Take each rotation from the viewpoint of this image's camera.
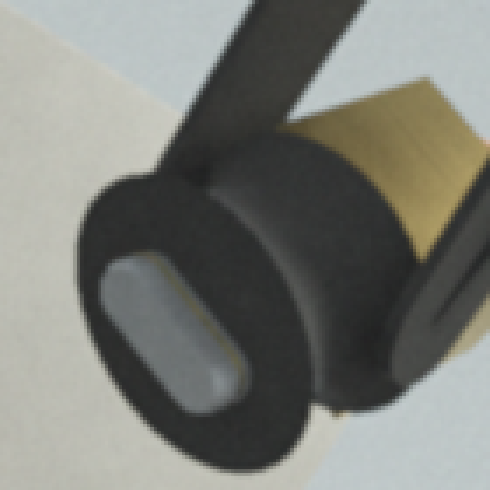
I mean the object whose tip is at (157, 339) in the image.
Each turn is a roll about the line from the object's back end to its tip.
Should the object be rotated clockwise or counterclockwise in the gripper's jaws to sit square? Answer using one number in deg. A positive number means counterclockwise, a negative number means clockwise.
23
